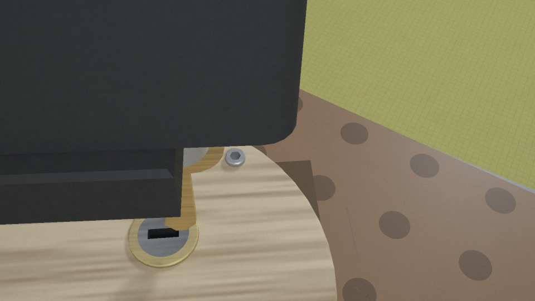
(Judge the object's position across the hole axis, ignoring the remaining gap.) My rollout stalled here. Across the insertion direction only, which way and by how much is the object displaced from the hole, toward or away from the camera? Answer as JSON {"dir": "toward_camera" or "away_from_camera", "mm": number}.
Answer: {"dir": "toward_camera", "mm": 3.2}

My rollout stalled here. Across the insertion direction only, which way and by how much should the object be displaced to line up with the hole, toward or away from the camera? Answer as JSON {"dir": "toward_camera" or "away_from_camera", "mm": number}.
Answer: {"dir": "away_from_camera", "mm": 3.2}

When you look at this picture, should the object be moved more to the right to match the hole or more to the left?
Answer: left

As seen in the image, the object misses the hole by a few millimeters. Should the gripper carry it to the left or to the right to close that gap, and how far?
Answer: To the left, 5.2 mm
